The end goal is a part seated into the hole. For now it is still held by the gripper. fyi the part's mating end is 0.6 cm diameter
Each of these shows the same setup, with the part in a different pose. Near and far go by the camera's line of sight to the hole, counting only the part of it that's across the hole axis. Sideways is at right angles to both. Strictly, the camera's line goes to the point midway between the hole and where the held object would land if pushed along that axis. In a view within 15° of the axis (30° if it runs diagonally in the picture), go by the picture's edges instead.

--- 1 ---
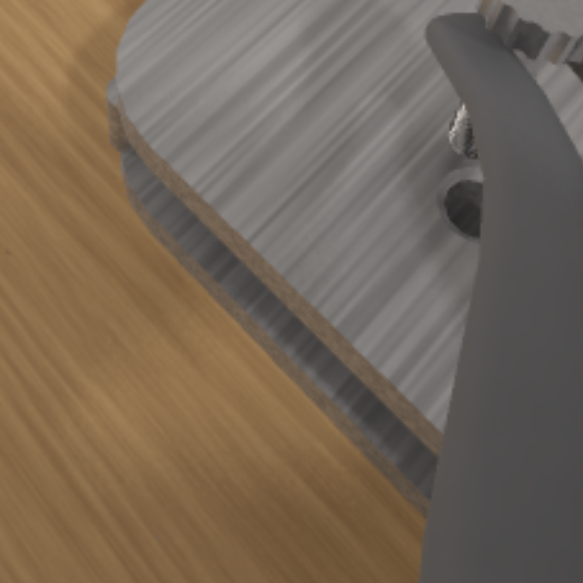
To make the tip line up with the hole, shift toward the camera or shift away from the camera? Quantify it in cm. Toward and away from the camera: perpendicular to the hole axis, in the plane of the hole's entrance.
toward, 0.60 cm
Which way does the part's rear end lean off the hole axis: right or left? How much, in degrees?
0°
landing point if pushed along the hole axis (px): (465, 148)

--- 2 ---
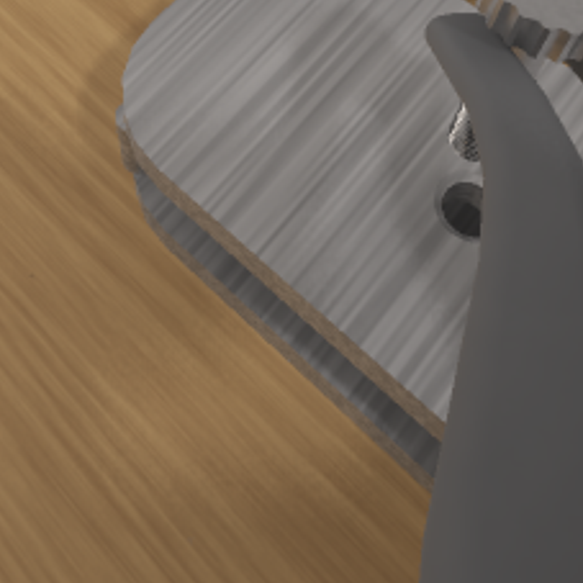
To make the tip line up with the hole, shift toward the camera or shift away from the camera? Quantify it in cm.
toward, 0.34 cm
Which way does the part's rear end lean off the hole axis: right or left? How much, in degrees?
right, 2°
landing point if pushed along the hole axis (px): (457, 172)

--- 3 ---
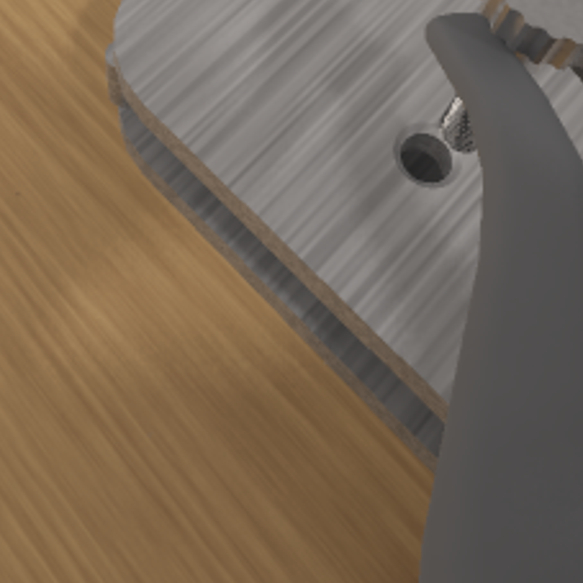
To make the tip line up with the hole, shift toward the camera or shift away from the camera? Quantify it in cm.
away, 0.30 cm
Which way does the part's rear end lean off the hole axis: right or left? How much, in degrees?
right, 2°
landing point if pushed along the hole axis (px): (432, 179)

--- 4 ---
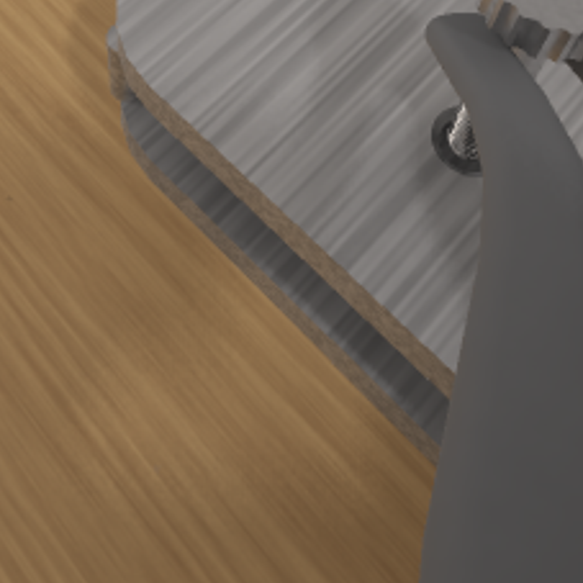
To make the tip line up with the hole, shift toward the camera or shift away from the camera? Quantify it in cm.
0.00 cm
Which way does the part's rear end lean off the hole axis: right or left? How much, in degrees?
0°
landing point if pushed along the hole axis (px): (470, 140)

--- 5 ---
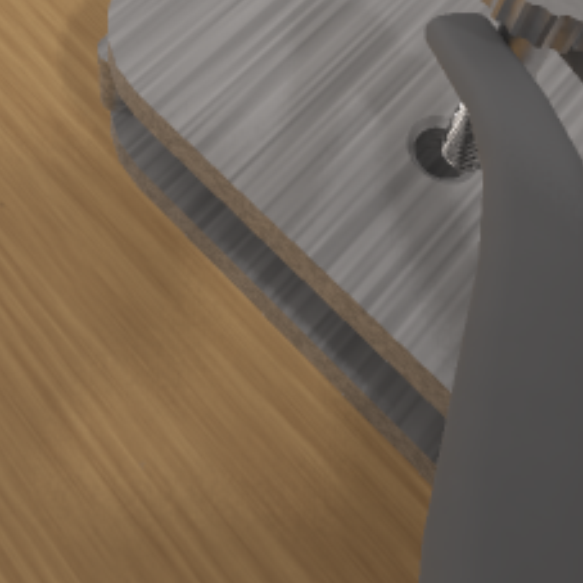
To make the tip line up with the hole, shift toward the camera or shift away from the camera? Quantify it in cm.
away, 0.30 cm
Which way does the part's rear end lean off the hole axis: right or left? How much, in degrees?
0°
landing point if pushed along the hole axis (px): (450, 175)

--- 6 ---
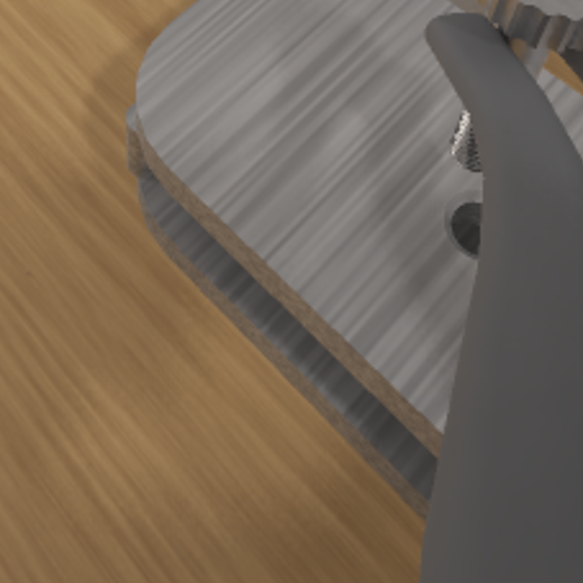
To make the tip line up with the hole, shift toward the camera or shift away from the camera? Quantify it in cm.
toward, 0.20 cm
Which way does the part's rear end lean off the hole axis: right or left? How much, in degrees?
left, 1°
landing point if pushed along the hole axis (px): (453, 192)

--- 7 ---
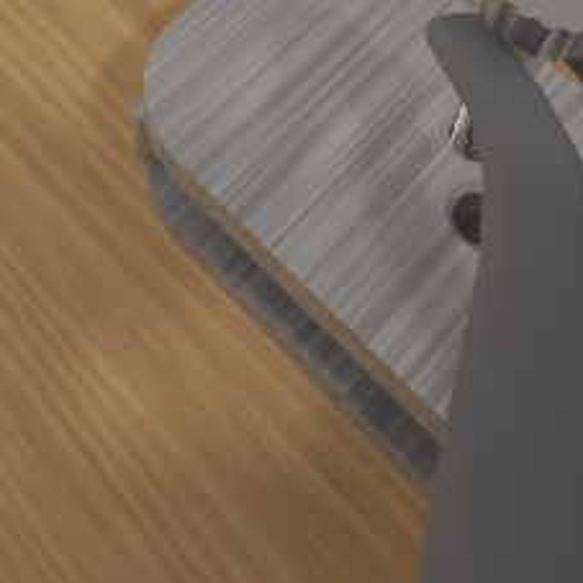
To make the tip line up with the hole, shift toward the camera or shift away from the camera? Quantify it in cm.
toward, 0.11 cm
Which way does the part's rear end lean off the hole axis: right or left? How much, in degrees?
0°
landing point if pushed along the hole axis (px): (447, 184)

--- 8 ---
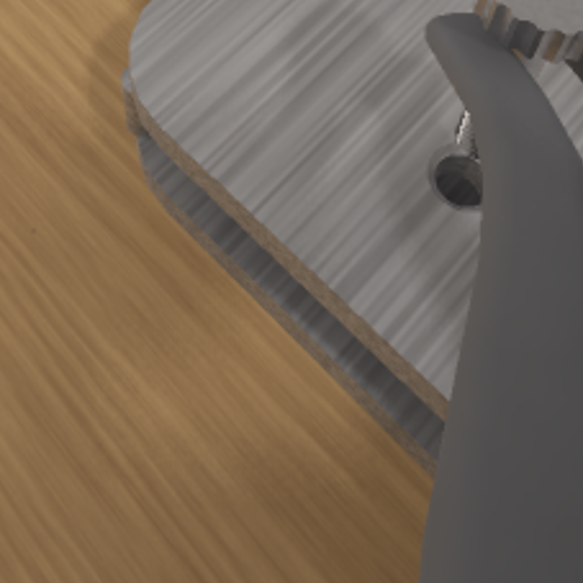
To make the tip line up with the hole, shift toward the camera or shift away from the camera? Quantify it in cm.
toward, 0.01 cm
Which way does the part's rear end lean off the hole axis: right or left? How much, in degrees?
0°
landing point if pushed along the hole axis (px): (462, 175)
